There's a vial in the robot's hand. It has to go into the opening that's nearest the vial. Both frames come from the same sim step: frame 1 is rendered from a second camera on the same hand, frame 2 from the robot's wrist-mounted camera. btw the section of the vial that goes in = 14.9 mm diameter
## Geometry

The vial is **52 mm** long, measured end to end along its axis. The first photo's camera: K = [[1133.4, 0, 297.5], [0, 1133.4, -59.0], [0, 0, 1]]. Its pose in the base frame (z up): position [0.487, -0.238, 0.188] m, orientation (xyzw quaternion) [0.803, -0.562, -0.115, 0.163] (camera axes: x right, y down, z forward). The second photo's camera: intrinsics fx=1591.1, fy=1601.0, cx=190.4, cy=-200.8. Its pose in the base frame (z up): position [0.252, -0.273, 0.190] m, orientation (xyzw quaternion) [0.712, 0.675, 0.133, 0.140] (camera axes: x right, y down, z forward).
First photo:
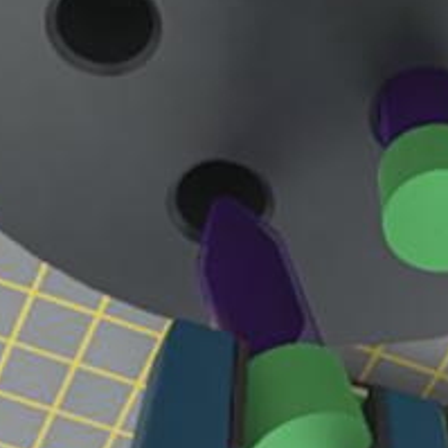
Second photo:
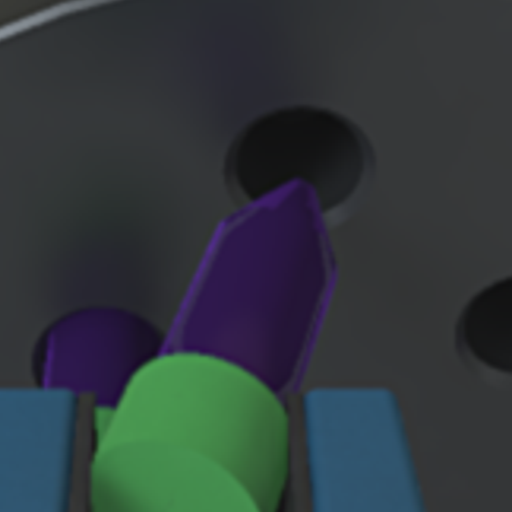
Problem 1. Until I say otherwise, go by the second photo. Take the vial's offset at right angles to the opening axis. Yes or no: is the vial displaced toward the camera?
No
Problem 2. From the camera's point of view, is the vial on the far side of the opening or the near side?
The far side
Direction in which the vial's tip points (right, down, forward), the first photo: [-0.28, -0.47, 0.84]
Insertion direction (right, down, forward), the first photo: [0.00, -0.39, 0.92]
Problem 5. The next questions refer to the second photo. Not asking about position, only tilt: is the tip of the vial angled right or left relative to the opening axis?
Right
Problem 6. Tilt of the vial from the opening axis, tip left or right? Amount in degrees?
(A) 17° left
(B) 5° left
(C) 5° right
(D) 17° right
D
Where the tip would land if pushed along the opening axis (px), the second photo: [300, 182]
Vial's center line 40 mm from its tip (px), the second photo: [207, 427]
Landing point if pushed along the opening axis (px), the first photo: [223, 196]
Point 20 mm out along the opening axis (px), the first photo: [211, 280]
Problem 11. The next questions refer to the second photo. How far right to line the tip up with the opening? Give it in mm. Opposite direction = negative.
0.2
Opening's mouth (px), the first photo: [220, 203]
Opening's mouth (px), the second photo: [300, 171]
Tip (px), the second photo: [301, 192]
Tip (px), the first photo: [222, 203]
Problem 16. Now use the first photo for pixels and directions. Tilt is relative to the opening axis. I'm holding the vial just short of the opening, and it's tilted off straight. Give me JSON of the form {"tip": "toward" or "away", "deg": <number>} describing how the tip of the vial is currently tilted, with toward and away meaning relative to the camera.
{"tip": "toward", "deg": 4}
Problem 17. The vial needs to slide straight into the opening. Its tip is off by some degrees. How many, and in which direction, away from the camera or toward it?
4 degrees, toward the camera.
